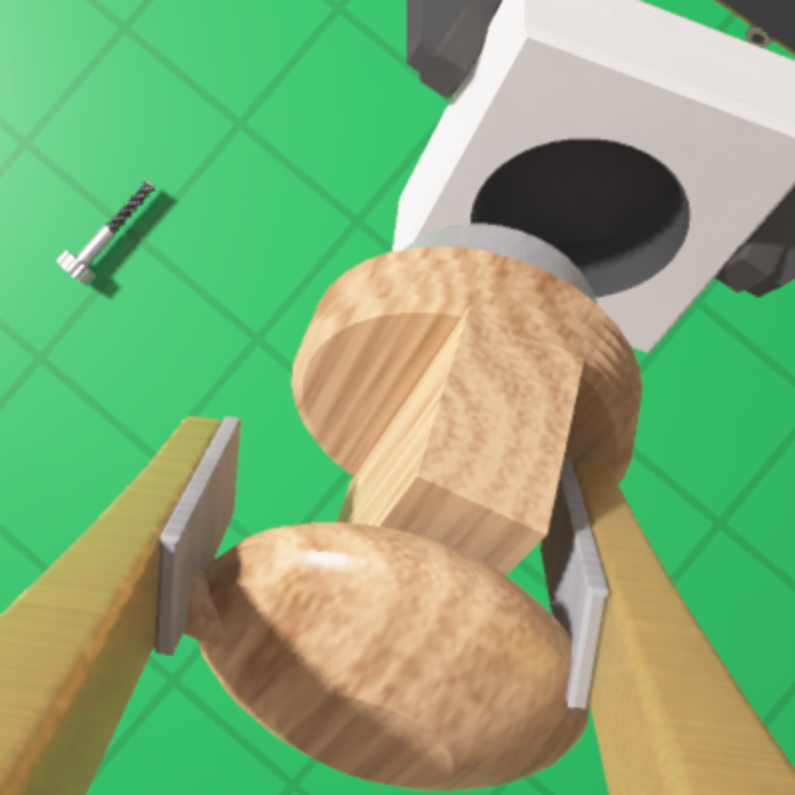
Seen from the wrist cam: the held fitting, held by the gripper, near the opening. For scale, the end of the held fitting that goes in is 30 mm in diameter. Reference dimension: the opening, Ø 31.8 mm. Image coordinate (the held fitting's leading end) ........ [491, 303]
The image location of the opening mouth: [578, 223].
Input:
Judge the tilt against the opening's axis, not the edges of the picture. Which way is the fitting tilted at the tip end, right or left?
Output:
Right
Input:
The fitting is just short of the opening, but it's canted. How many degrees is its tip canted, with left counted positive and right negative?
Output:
-9°
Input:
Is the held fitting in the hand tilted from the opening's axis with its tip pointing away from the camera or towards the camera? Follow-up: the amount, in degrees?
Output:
1° away
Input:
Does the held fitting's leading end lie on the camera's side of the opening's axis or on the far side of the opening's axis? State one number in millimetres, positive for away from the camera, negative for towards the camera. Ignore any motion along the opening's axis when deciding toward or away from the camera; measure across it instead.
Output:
-8.5
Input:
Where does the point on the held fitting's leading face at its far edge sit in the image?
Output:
[492, 373]
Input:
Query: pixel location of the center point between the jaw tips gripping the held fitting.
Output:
[391, 483]
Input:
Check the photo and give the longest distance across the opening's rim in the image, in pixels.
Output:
210
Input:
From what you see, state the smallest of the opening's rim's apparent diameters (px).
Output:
153
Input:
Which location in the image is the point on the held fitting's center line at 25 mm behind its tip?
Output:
[449, 443]
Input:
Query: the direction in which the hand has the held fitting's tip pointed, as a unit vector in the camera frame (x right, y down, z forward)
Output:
[0.29, -0.71, 0.64]
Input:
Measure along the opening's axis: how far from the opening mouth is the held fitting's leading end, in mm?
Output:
25.7 mm
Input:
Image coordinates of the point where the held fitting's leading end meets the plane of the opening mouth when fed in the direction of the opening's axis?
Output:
[497, 181]
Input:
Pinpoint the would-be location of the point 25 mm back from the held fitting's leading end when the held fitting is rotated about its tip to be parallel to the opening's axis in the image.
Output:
[483, 450]
